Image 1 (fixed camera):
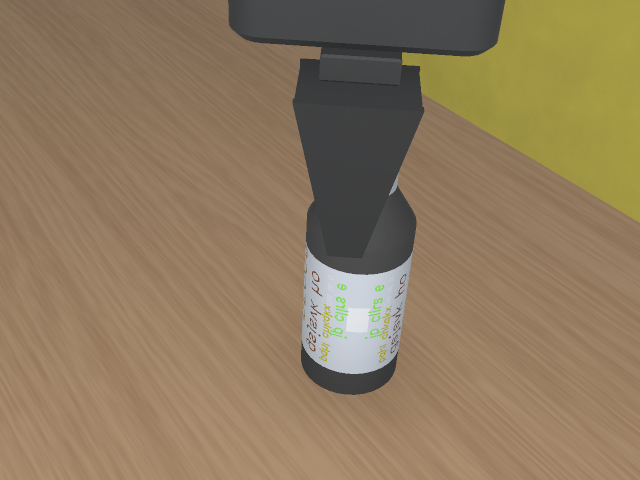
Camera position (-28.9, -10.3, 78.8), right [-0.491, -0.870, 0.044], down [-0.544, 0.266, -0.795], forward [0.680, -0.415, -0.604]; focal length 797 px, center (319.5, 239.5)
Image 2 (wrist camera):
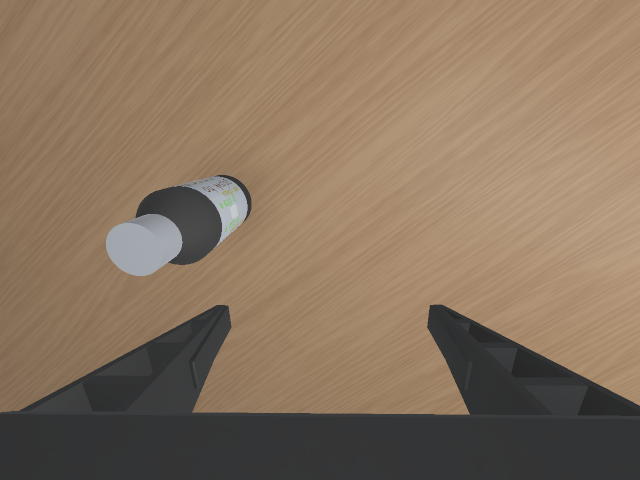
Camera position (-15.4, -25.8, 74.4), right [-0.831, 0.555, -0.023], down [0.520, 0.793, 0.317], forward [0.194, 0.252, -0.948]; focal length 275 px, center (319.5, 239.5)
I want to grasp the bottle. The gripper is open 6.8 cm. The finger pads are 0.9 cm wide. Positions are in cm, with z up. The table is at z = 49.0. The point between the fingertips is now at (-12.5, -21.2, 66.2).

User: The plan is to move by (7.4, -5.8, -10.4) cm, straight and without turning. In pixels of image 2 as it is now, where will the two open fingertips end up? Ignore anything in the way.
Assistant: (146, 220) and (242, 219)

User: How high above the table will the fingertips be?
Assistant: 6.8 cm

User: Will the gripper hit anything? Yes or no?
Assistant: Yes

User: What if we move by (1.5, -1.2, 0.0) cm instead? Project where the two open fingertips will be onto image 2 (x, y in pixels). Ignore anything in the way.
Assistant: (174, 310) and (371, 309)

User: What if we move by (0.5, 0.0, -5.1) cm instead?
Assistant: (255, 264) and (385, 263)
